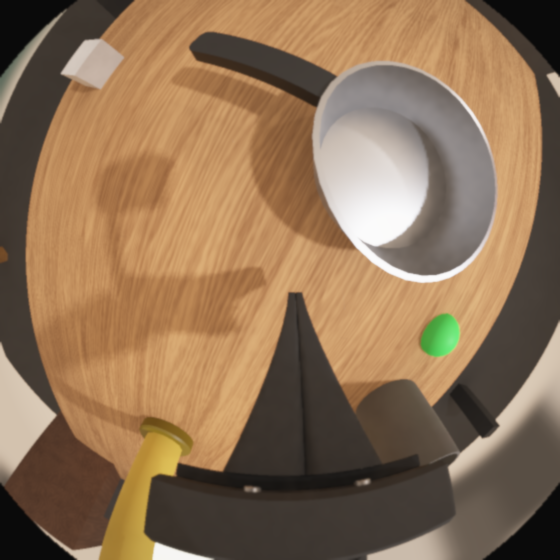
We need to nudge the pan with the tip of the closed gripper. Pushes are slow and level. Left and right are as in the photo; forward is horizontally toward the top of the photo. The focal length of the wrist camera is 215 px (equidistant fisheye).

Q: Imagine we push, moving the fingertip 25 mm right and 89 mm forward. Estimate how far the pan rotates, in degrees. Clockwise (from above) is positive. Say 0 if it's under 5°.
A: 18
